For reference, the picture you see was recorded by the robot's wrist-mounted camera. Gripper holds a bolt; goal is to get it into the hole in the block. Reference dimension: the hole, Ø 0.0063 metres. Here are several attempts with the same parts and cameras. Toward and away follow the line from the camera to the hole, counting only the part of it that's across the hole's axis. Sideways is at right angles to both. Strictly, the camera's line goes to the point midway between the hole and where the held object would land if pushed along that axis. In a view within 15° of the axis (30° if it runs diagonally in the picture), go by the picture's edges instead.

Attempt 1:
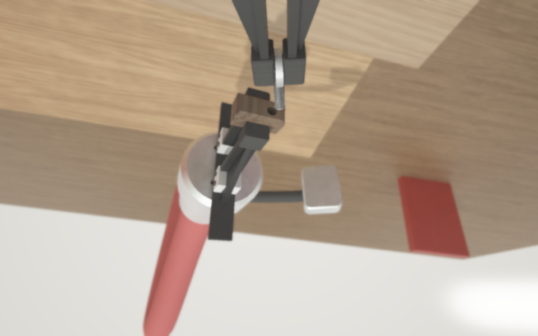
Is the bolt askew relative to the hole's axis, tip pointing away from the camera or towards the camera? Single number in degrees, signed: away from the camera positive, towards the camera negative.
-7

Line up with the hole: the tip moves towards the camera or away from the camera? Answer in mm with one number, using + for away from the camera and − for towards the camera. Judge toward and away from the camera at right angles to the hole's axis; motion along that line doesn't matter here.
1.1
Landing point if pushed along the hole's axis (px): [273, 114]
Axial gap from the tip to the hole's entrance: 9.2 mm

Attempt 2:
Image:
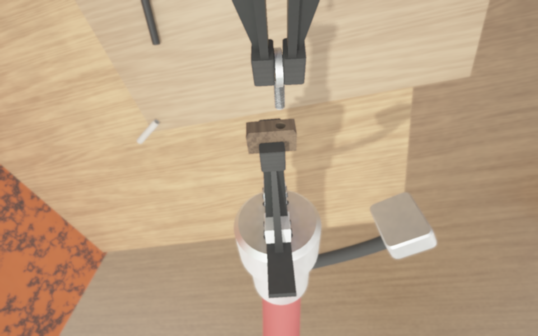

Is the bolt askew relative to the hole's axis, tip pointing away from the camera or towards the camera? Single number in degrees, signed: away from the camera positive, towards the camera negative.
0

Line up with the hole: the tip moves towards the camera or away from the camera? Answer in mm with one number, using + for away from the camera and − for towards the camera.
0.1
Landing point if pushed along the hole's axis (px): [280, 125]
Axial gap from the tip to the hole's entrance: 13.9 mm

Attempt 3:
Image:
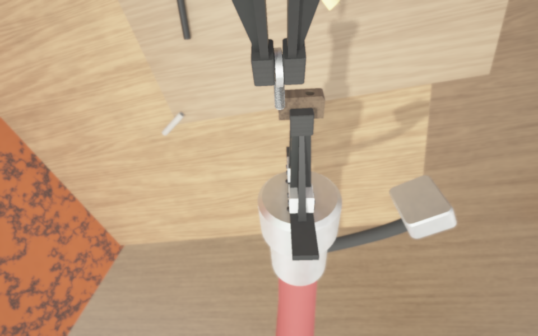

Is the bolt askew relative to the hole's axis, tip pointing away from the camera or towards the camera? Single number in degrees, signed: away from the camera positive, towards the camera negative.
3

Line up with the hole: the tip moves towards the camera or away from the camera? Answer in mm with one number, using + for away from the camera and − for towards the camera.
28.6
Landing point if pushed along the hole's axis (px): [280, 119]
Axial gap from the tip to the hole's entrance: 9.0 mm

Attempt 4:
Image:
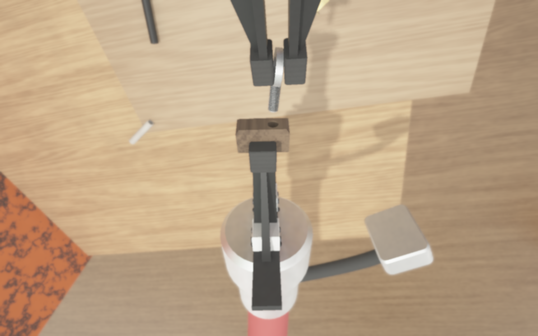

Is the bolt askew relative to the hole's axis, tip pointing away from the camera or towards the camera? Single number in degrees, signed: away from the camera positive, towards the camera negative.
-6

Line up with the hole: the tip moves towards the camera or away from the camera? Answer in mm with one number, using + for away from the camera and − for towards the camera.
-3.0
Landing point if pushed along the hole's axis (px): [273, 120]
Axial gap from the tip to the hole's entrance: 7.5 mm

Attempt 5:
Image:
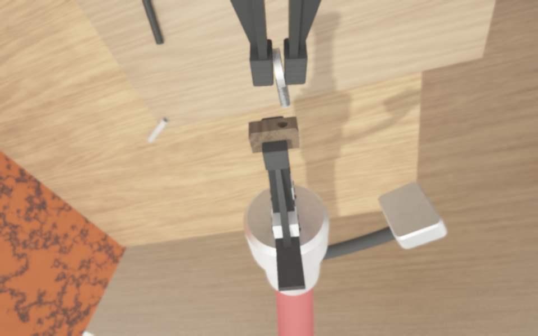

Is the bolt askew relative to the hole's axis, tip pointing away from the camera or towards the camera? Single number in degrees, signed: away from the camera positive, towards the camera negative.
2

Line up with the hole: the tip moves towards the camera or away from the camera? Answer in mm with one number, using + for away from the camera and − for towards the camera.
-0.1
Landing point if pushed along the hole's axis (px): [287, 123]
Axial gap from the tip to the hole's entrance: 14.5 mm

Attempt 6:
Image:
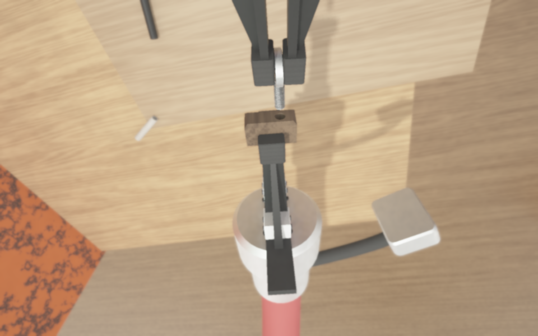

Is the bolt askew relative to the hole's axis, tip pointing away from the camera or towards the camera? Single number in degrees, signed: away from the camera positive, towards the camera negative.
0

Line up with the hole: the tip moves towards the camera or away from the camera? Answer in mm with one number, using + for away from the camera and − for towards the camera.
0.0
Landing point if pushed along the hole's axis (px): [280, 116]
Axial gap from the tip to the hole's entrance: 6.8 mm

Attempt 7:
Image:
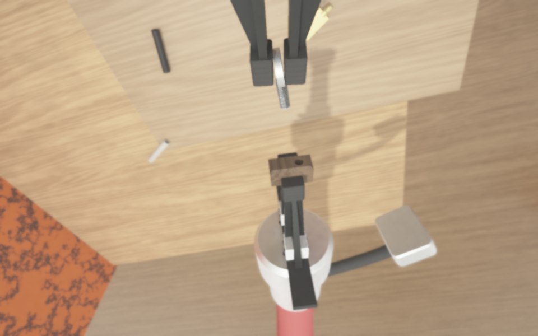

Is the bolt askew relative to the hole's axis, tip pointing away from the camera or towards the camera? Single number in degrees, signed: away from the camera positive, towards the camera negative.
0
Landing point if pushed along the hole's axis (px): [287, 162]
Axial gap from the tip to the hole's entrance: 48.0 mm

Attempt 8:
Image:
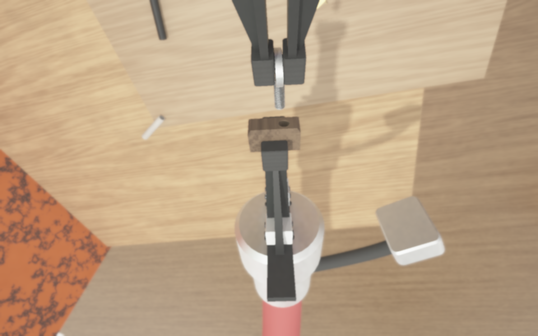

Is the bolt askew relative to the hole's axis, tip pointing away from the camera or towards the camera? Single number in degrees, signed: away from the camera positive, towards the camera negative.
0

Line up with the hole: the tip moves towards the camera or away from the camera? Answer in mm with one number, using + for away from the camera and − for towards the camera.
-3.8
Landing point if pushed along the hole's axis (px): [280, 119]
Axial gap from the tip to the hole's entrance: 8.9 mm
